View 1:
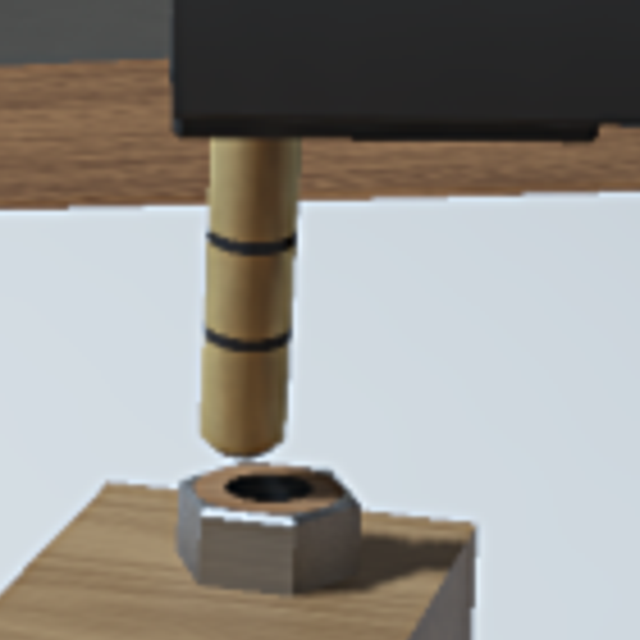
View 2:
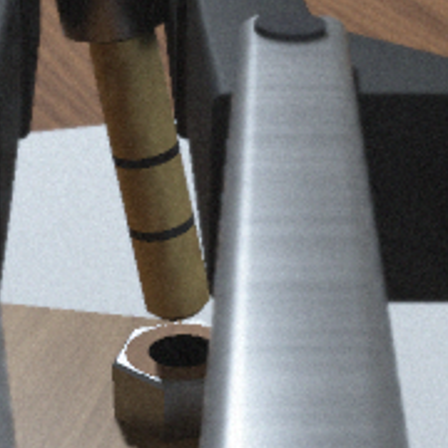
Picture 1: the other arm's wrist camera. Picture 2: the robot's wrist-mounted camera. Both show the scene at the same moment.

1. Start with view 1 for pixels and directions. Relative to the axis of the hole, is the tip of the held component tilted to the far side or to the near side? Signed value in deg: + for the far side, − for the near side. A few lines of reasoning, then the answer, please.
If it were straight, the held component would be seen about 71° from end-on
It's seen about 62° from end-on
Its upper end leans 71 - 62 = 9° to the near side, so its tip points to the far side
Answer: 9

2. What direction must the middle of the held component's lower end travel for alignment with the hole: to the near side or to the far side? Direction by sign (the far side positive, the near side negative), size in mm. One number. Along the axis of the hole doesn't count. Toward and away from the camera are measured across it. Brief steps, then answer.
View 1: tip at (241, 444), hole at (269, 488)
View 2: tip at (179, 309), hole at (182, 351)
Let g be the gap along the axis, d the offset away from view 1's camera, and s the offset to the right in view 1
s ≈ -2.1 mm
In view 1 it looks 3.1 mm out along the axis: 0.94 g + 0.33 d = 3.1
In view 2 it looks -0.1 mm across the axis (right is positive): 1.0 d - 0.01 s = -0.1
Solving: g = 3.3 mm, d = -0.1 mm
Answer: 0.1

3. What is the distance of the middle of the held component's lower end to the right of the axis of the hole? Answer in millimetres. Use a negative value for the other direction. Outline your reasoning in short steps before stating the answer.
Tip at (241, 444), hole at (269, 488)
Gap along the axis ≈ 3.4 mm
Pushed straight in, it lands at (240, 488)
Its miss has a component of 28.2 px left
Scale that way ≈ 13.73 px/mm
Offset = 28.2 / 13.73 = 2.1 mm
Answer: -2.1

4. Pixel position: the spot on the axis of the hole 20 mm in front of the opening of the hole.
(276, 223)

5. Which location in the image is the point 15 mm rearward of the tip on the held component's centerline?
(251, 256)

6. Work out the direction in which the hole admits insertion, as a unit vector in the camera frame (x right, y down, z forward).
[-0.02, 0.96, 0.27]

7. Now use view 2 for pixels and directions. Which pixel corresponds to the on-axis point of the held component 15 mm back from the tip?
(149, 168)

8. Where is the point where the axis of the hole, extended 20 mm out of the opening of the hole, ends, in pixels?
(175, 156)

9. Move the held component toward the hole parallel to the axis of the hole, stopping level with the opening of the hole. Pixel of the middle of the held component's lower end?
(180, 340)

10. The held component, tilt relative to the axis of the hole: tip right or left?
right

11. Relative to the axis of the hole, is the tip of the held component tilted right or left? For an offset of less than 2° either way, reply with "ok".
right
